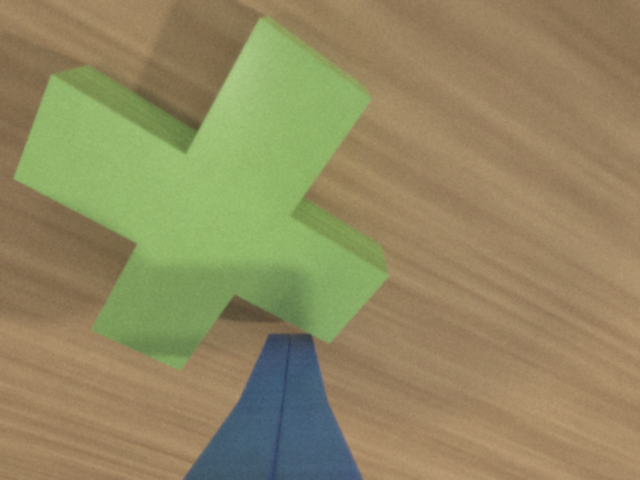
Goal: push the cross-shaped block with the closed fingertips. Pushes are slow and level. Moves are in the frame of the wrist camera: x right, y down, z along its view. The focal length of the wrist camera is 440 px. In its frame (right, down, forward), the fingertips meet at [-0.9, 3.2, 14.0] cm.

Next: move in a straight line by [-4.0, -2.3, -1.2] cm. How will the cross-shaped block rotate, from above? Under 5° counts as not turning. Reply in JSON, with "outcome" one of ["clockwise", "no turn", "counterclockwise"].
{"outcome": "clockwise"}
